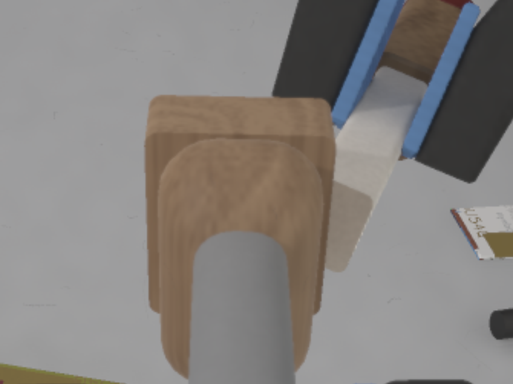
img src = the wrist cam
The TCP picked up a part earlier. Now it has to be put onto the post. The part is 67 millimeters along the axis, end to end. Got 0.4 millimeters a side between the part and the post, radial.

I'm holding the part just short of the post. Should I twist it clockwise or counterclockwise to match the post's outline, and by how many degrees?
Clockwise, 15 degrees.

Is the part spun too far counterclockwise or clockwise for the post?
Counterclockwise

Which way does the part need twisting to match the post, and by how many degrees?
Clockwise, 15°

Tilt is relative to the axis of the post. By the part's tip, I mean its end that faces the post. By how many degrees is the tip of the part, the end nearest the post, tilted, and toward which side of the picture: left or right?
17° to the left

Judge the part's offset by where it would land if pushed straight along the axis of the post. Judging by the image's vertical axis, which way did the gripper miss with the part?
Up

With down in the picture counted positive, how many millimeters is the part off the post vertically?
-5 mm

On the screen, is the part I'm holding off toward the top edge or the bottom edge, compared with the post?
top

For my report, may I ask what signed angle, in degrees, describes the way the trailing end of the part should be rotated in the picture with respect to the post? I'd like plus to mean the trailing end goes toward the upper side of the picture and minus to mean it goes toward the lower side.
+6°

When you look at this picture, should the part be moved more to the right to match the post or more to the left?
right

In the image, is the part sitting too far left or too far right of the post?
Left
